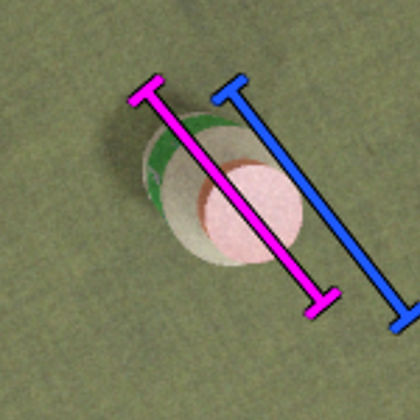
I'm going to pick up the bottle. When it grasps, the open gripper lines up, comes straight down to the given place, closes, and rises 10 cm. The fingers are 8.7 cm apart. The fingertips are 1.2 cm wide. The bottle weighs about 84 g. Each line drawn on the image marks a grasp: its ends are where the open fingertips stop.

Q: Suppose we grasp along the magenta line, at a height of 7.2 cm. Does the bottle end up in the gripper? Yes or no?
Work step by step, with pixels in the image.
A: Open fingertips: (146, 90) and (322, 303)
Way in: clear.
The fingers overlap it by 2.4 cm from their tips.
Width at the pads: 3.6 cm
Once gripped, the pads press on it about 30° from head-on.
Weight: about 84 g
Center of mass: (219, 185), 0.1 cm horizontally from the middle of where it's gripped
The pads can hold that.
Answer: Yes
